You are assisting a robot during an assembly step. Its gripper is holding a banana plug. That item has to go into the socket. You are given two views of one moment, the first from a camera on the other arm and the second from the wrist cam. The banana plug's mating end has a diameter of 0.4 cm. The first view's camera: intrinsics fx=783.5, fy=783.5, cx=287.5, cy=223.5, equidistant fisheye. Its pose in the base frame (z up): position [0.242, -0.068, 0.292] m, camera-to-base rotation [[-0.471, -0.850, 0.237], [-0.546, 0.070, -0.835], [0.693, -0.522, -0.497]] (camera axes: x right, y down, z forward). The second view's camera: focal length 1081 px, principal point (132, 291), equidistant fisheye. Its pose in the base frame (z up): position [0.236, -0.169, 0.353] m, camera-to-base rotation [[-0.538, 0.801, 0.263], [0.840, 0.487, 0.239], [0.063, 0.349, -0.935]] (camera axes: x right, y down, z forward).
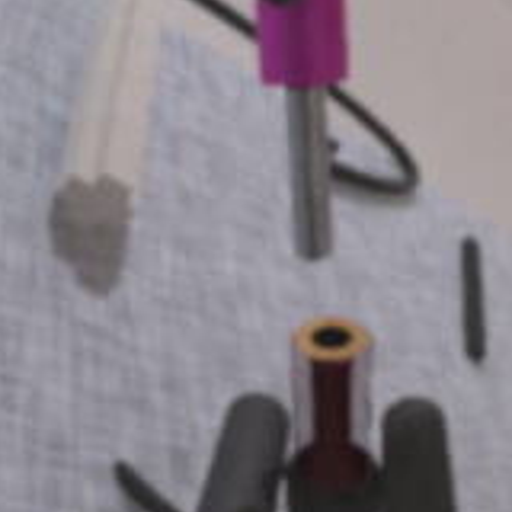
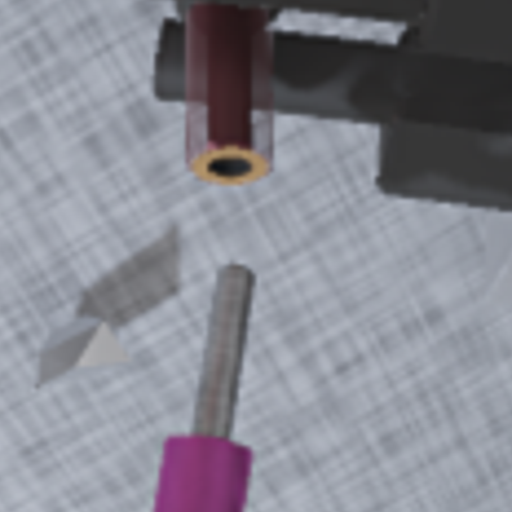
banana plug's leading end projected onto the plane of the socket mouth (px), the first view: (315, 341)
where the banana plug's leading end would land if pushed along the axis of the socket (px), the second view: (236, 174)
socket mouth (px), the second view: (230, 167)

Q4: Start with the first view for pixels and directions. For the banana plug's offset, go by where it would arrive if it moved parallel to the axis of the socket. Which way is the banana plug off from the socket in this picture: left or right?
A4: left
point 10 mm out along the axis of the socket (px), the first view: (330, 258)

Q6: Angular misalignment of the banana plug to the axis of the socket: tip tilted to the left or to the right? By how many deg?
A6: right, 1°
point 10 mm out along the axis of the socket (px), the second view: (230, 257)
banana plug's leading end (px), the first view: (313, 256)

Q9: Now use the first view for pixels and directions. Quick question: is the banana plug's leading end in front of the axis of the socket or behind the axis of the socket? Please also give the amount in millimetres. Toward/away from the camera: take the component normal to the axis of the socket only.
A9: in front, 0.6 mm
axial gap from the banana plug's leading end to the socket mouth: 10.5 mm
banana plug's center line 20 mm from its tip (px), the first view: (303, 58)

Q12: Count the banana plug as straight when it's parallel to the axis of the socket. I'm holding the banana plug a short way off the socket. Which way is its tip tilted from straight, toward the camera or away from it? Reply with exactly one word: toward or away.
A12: toward
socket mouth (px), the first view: (331, 337)
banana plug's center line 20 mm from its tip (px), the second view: (206, 466)
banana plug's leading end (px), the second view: (237, 268)

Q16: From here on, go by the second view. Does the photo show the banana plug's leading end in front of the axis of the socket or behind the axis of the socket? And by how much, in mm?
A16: behind, 1.7 mm

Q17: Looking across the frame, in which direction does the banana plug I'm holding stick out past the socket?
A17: To the right.

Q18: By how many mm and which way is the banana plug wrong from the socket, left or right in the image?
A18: 0.7 mm right
